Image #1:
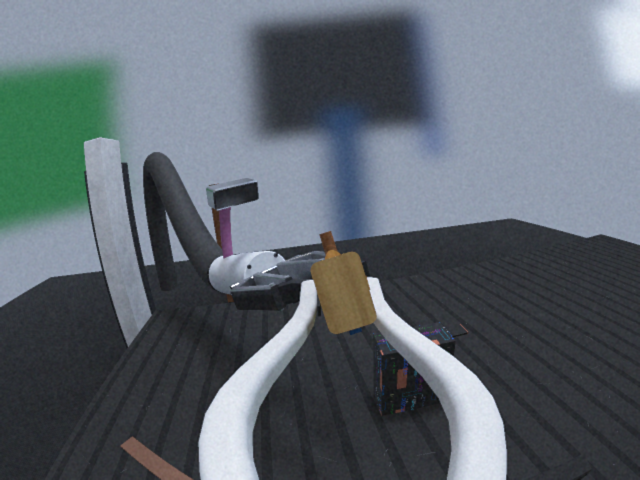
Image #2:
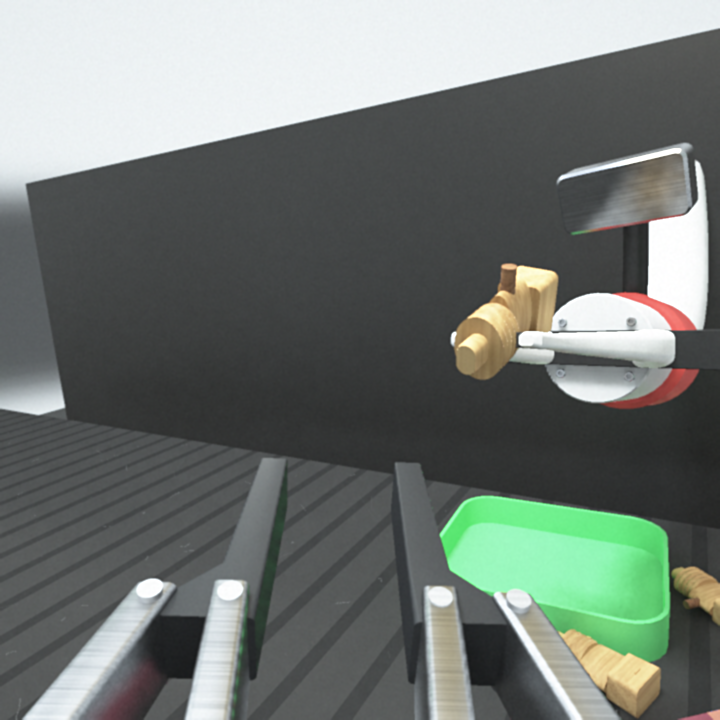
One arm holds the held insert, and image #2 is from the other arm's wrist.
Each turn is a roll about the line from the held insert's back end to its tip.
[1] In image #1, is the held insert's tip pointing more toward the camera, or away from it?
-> away
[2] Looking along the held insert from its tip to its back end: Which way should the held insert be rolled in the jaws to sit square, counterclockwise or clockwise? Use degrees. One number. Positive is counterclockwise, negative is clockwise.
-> 15
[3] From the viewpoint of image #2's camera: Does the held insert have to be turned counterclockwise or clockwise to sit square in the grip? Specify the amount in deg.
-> counterclockwise, 15 degrees
